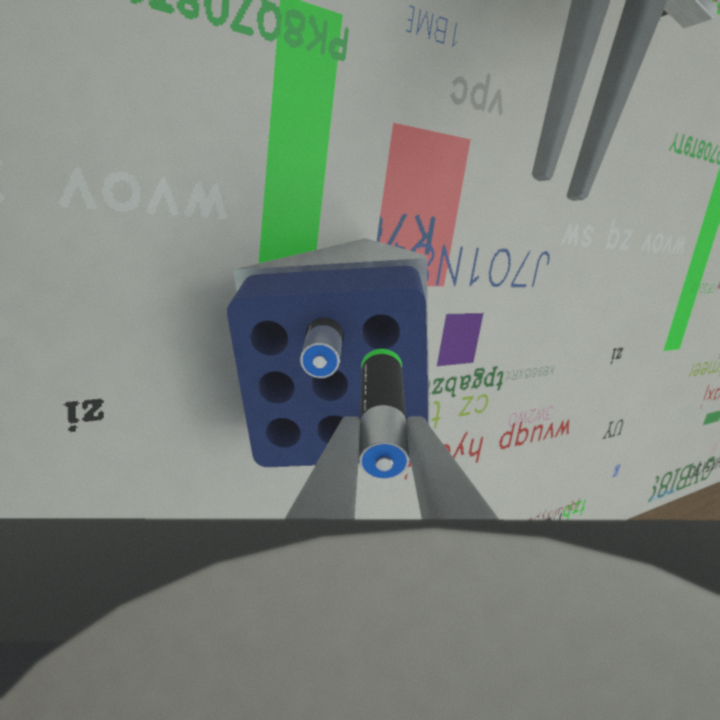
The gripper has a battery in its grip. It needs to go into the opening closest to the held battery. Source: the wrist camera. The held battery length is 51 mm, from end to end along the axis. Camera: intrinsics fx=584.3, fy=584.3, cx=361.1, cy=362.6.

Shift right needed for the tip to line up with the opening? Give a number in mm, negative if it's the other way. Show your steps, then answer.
Tip at [381, 365], opening at [380, 332]
Gap along the axis ≈ 29.4 mm
Pushed straight in, it lands at [380, 333]
Its miss has a component of 0.2 px left
Scale that way ≈ 2.5 px/mm
Offset = 0.2 / 2.5 = 0.1 mm
=> 0.1

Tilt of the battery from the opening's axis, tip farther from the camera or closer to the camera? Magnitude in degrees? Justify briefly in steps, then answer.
If it were straight, the battery would be seen about 26° from end-on
It's seen about 33° from end-on
Its back end leans 33 - 26 = 7° farther from the camera, so its tip points closer to the camera
=> 7° closer

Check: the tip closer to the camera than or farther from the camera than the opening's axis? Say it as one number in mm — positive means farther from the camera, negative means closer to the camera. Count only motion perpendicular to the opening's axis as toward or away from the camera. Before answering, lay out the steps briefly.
Tip at [381, 365], opening at [380, 332]
Gap along the axis ≈ 29.4 mm
Pushed straight in, it lands at [380, 333]
Its miss has a component of 1.0 px farther from the camera
Scale that way ≈ 2.3 px/mm
Offset = 1.0 / 2.3 = 0.4 mm
=> 0.4
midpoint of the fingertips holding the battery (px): [383, 429]
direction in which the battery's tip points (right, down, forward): [0.01, -0.54, 0.84]
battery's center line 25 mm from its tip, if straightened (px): [382, 400]
